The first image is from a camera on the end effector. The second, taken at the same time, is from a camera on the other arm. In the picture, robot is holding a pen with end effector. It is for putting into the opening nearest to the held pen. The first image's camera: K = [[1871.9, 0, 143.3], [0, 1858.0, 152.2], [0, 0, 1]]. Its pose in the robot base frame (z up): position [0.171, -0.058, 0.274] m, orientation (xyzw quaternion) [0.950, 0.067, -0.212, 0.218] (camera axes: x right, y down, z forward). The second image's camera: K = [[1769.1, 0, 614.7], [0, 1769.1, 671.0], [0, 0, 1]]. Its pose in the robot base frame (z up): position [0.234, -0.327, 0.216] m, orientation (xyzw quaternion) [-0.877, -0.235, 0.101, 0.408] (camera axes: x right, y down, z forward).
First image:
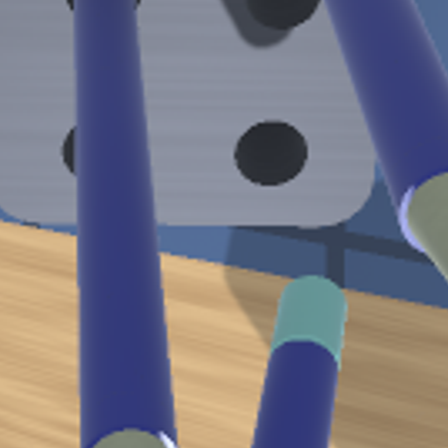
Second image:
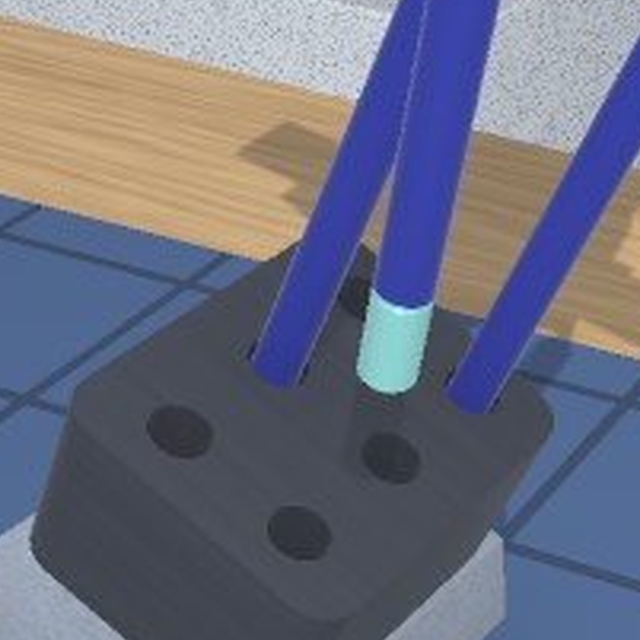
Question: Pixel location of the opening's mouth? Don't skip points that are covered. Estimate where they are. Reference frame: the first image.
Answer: (271, 153)
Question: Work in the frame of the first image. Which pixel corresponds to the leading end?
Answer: (314, 300)
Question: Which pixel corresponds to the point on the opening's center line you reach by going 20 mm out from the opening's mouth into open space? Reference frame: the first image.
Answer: (287, 225)
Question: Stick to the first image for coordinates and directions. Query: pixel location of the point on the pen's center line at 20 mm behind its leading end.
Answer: (298, 396)
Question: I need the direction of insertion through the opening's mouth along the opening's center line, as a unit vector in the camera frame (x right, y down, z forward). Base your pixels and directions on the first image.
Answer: [-0.04, -0.44, 0.90]
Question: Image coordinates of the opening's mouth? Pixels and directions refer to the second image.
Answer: (299, 533)
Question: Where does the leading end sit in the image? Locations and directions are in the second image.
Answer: (385, 377)
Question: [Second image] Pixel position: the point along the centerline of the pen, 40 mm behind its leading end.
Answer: (440, 110)
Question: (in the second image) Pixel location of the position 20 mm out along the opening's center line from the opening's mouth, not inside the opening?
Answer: (341, 448)
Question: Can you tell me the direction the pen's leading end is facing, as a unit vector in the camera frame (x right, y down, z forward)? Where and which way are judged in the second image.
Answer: [-0.25, 0.63, 0.73]
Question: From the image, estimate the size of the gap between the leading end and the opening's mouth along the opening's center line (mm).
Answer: 37 mm
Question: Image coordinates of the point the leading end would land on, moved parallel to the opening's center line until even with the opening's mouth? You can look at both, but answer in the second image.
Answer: (303, 541)
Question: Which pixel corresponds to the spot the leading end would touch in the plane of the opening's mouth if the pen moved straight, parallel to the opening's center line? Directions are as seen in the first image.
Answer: (280, 158)
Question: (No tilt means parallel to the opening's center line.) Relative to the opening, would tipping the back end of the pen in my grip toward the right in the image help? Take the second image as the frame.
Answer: Yes
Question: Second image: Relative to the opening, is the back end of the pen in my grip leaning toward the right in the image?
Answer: No
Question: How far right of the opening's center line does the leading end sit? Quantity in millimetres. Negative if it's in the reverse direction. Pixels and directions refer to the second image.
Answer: +1
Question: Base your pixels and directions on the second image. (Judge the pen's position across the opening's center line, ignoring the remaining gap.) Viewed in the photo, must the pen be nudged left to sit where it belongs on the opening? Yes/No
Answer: Yes
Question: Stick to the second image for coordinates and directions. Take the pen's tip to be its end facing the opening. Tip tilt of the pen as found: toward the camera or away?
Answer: As found, the tip is tilted 2.9° toward the camera.
